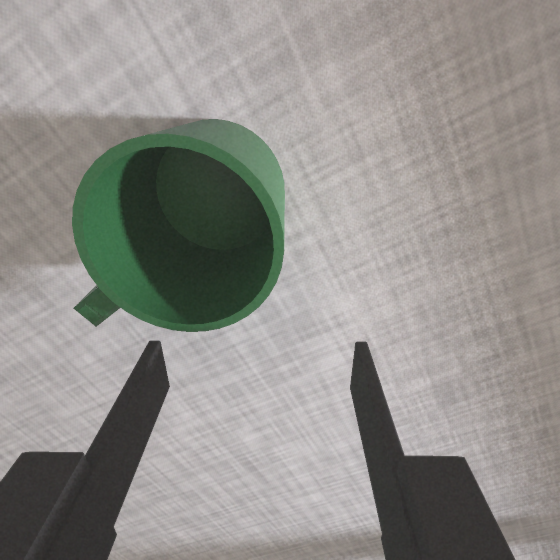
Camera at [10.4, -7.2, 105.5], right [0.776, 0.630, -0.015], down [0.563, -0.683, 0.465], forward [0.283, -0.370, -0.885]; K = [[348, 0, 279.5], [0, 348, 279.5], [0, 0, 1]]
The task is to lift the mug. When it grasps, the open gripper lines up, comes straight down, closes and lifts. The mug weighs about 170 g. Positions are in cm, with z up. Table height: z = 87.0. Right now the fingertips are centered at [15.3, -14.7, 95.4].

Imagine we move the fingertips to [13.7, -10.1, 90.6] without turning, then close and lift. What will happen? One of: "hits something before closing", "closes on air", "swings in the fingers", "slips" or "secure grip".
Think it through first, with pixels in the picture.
Open fingertips: [221, 210] and [381, 210]
Their height above the table: 3.6 cm
Way in: clear.
The fingers overlap it by 4.1 cm from their tips.
Width at the pads: 0.5 cm
Once gripped, the pads press on it about 5° from head-on.
Weight: about 170 g
Center of mass: [196, 217], 3.8 cm horizontally from the middle of where it's gripped
The pads can hold that.
Answer: secure grip
